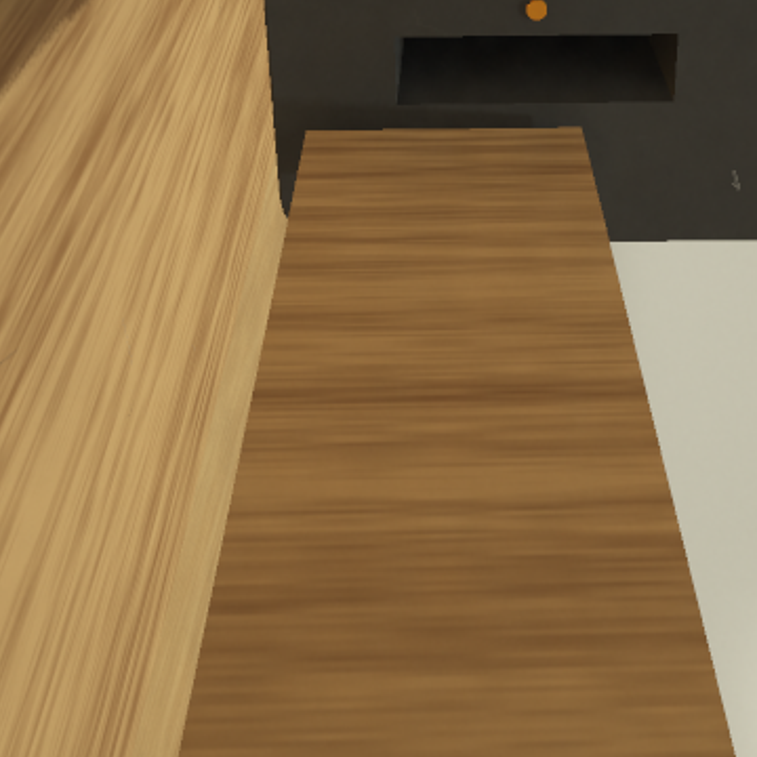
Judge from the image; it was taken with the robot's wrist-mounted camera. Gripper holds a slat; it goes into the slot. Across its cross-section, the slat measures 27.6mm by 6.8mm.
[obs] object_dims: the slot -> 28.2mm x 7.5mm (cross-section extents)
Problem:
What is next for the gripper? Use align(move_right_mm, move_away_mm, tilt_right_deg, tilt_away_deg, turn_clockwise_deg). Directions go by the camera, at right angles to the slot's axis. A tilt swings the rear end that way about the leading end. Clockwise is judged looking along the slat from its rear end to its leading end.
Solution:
align(9.7, -8.3, -1, -2, -1)
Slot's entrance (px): (535,69)
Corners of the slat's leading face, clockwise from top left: (306,129), (581,126), (578,185), (310,188)
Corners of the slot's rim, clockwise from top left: (394,37), (678,33), (673,101), (396,104)
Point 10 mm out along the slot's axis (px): (542,113)
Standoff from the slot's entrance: 2.1 mm
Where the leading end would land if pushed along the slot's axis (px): (444,148)
